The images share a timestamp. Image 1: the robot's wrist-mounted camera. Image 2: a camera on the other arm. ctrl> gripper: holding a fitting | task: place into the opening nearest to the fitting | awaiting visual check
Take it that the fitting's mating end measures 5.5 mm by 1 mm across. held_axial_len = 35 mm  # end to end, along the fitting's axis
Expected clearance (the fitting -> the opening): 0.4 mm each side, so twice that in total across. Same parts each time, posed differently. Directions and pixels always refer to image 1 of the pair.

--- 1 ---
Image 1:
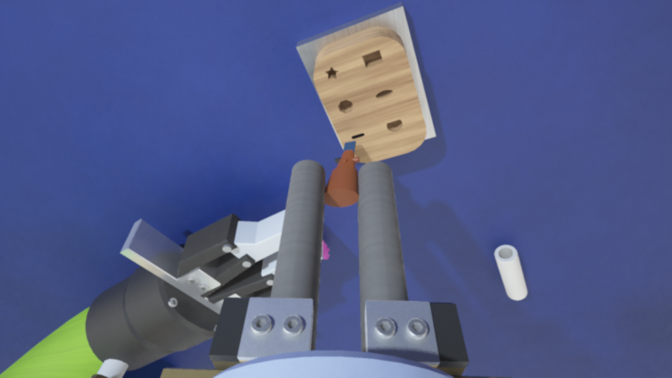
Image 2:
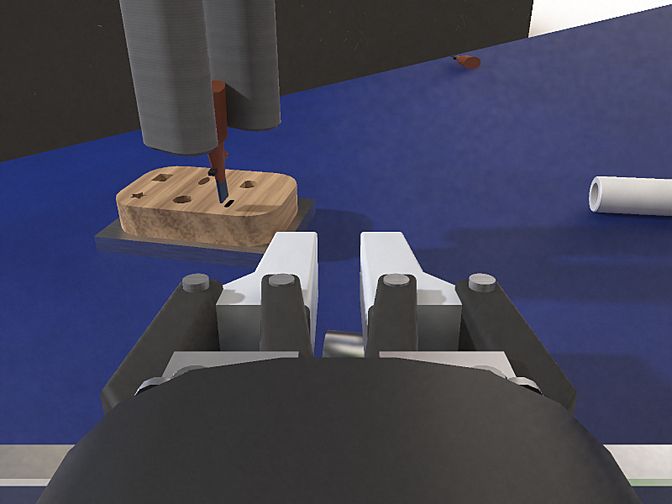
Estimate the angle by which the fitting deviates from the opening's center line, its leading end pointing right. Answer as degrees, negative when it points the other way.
7

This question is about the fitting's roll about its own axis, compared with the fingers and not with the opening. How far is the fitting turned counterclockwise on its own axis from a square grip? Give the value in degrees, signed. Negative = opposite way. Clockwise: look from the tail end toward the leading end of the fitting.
18

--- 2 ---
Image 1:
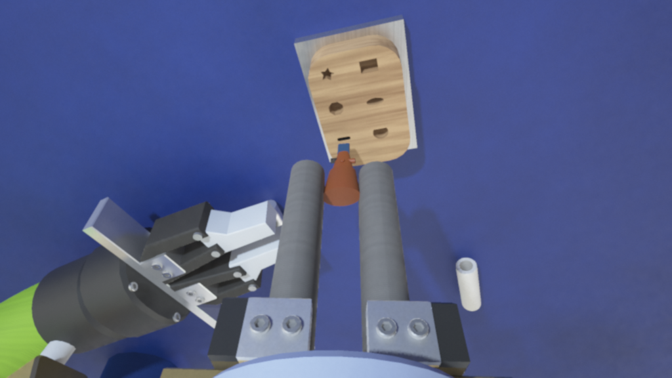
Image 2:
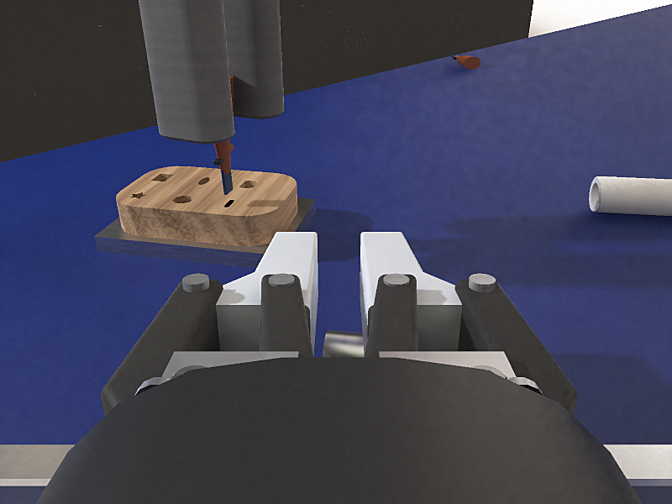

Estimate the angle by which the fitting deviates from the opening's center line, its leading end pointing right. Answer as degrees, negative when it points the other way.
1

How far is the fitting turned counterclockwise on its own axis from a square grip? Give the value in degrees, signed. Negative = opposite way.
9

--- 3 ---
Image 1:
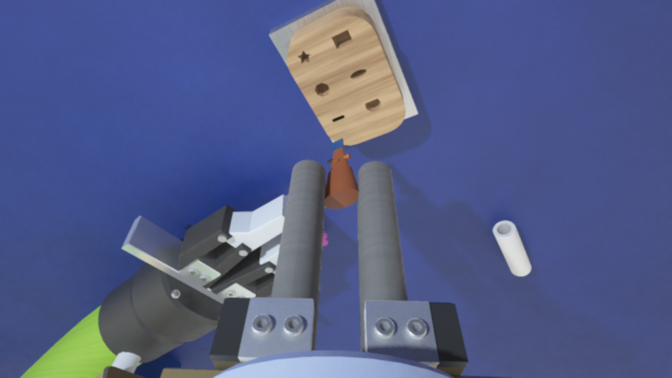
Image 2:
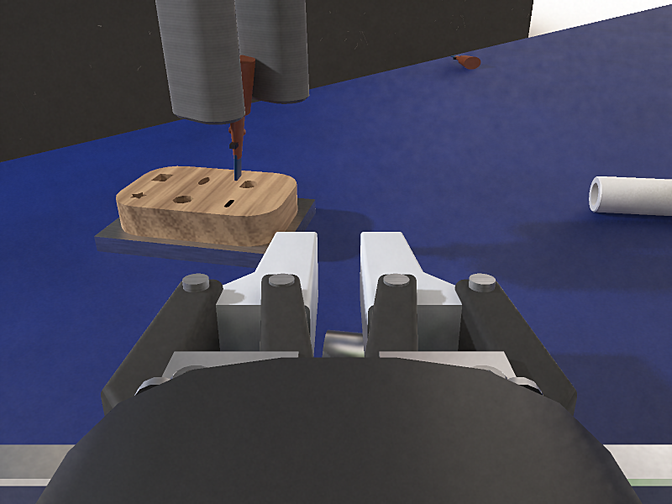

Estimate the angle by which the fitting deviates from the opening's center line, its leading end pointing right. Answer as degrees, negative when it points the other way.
-3

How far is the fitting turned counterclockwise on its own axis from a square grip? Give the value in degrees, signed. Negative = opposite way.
31

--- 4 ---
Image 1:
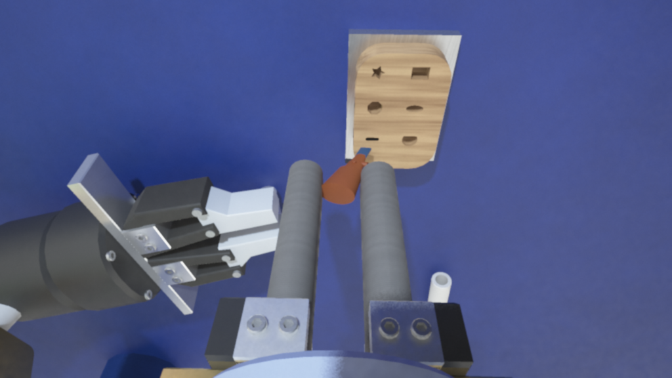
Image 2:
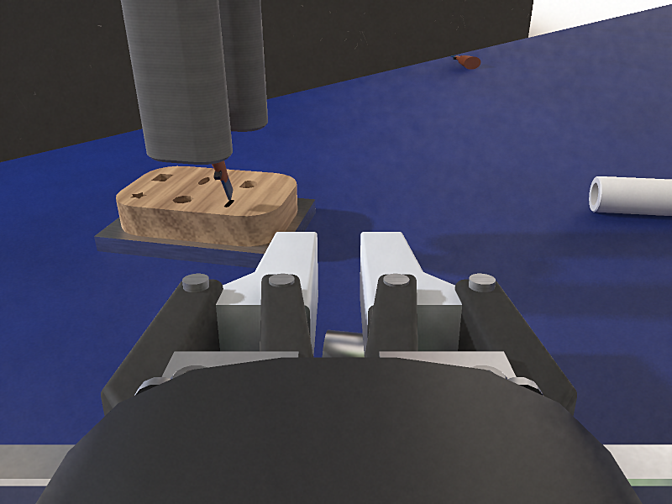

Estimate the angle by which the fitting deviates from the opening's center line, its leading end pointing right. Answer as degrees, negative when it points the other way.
20

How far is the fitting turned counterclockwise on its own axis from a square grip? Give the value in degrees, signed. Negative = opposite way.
9
